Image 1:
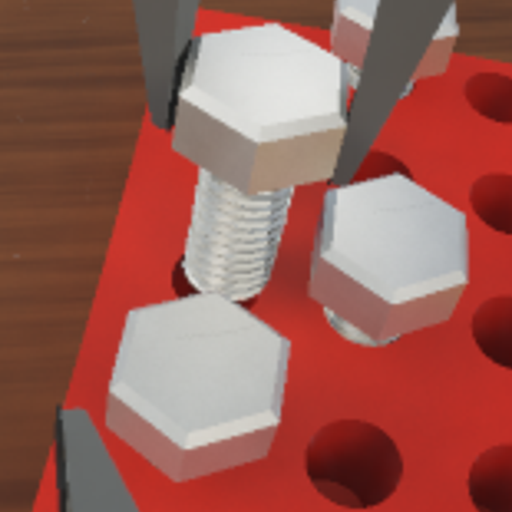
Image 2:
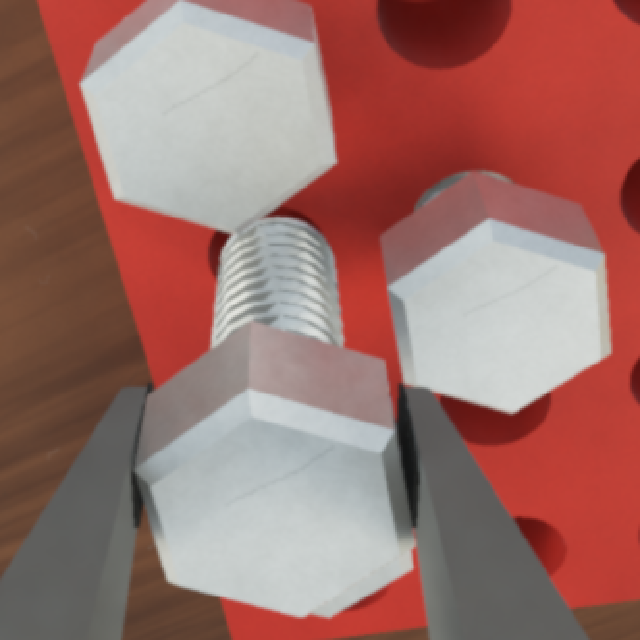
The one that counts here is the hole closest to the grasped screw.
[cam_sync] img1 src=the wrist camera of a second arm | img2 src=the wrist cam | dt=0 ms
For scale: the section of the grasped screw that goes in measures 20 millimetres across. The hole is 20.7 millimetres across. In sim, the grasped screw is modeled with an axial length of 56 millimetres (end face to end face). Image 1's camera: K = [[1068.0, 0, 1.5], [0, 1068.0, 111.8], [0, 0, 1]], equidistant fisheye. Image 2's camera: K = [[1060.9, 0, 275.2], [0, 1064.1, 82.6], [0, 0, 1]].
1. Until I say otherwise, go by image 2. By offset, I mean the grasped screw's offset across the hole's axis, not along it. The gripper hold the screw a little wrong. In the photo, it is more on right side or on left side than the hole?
Right side
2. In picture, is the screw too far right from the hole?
Yes
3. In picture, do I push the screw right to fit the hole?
No
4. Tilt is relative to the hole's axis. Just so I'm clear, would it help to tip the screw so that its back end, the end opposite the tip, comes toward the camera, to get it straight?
No
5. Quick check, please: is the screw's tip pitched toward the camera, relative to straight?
No
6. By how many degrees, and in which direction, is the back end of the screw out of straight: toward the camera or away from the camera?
3°, toward the camera
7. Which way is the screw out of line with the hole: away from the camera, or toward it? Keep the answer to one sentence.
It is out of line toward the camera.
